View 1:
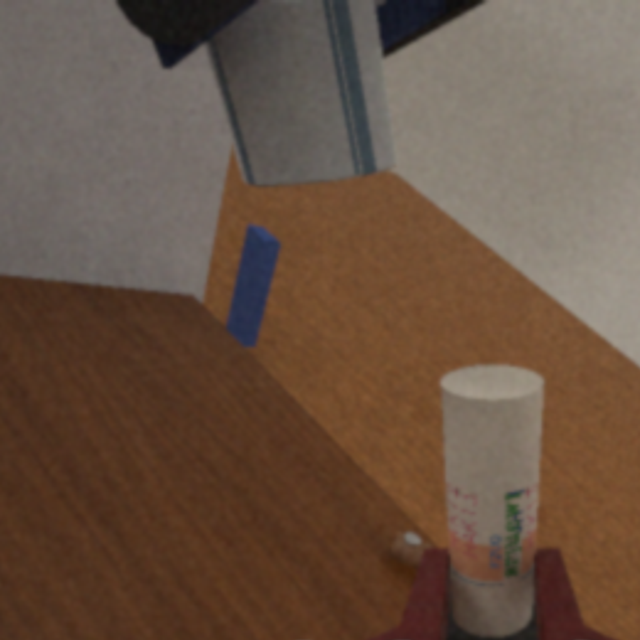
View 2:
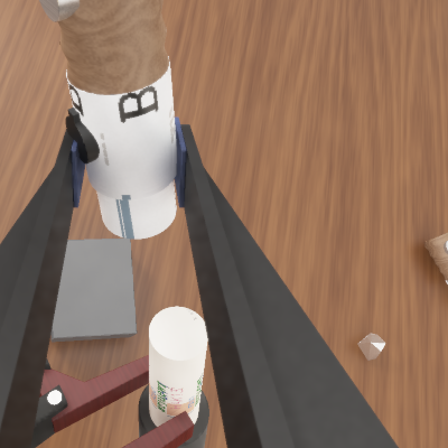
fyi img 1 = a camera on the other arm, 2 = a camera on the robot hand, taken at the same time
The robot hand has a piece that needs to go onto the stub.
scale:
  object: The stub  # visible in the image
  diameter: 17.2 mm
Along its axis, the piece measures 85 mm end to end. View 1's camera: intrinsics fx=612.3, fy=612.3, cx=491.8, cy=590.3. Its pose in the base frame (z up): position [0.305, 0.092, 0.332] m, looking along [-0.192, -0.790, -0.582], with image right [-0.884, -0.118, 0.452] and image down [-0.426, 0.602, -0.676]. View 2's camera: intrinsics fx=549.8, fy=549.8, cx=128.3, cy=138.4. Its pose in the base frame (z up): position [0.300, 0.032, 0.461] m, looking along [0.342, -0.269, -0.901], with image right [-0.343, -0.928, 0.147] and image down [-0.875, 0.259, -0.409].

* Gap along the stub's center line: 28.8 mm

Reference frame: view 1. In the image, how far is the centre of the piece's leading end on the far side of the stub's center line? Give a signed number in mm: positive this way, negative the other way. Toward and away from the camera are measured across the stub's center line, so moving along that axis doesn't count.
3.5

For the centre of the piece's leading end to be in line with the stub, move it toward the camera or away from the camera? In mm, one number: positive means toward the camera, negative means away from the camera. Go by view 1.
3.5
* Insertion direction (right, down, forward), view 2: [0.03, 0.76, 0.65]
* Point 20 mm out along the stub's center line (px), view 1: [492, 245]

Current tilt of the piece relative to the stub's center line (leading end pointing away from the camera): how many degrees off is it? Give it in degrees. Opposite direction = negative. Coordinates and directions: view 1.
3
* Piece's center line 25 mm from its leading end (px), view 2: [129, 143]
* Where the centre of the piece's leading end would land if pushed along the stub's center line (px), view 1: [351, 379]

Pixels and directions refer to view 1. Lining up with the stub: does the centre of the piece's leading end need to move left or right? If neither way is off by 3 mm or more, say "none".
Right

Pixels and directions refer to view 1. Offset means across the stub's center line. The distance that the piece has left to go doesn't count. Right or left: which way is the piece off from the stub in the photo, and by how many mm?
Left, 23.6 mm
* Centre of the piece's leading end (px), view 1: [322, 173]
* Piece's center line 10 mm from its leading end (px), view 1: [302, 81]
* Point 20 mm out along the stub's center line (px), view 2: [180, 292]
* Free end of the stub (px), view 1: [492, 381]
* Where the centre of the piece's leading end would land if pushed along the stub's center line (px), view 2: [140, 272]
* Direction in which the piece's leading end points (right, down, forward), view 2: [0.11, 0.79, 0.61]

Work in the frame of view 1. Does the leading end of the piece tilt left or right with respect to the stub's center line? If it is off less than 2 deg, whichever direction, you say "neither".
Right
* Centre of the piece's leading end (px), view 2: [139, 211]
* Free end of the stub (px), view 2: [178, 332]
